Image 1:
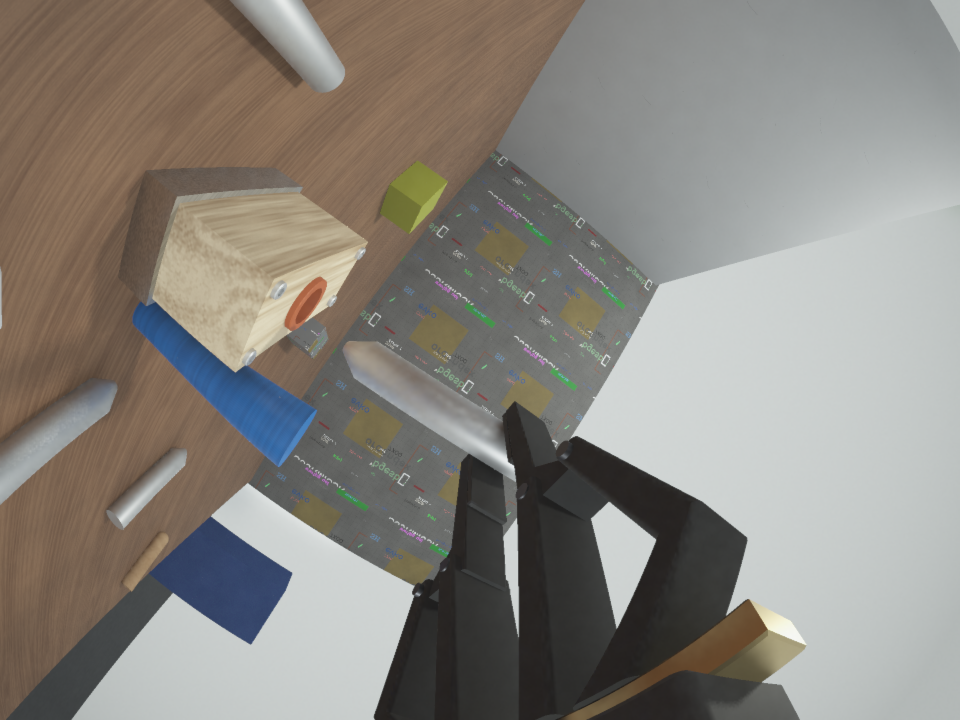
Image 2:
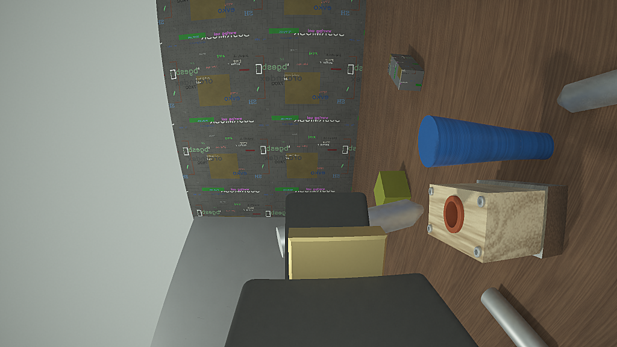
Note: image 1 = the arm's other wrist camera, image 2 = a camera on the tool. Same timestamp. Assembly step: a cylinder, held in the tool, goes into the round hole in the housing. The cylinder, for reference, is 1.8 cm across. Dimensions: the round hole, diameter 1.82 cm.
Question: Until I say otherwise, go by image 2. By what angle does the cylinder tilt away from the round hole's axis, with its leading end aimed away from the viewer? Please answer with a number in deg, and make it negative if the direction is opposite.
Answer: 10

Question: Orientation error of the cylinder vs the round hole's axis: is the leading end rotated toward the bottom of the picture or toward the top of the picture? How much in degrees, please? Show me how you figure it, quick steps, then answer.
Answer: Leading end at [421, 209]
50 mm back along its center line: [352, 226]
If it were straight, that would be at [347, 211]
The difference has a component of 15.1 px toward the bottom of the picture
At about 1.62 px/mm, that's 15.1 / 1.62 = 9.3 mm
Its tail end leans asin(9.3 / 50) = 11° that way, so its leading end points toward the top of the picture
Final answer: 11° up

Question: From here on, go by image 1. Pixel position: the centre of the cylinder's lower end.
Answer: [346, 346]

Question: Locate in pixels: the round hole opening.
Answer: [308, 306]

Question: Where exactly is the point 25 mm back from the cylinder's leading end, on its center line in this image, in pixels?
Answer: [394, 378]

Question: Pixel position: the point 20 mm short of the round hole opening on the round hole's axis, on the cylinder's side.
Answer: [345, 333]

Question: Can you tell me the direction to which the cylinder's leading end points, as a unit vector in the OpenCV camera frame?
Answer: [-0.85, -0.53, 0.06]

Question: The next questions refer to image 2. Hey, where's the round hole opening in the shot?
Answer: [451, 214]

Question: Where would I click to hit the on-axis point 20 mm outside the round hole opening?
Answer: [425, 215]

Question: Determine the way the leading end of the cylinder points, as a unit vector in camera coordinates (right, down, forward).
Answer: [0.96, -0.17, 0.22]

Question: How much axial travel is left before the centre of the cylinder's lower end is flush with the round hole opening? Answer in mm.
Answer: 23.1 mm

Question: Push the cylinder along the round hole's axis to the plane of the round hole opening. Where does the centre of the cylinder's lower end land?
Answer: [451, 207]

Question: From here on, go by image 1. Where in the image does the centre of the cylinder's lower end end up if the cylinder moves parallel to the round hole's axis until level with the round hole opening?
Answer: [304, 314]
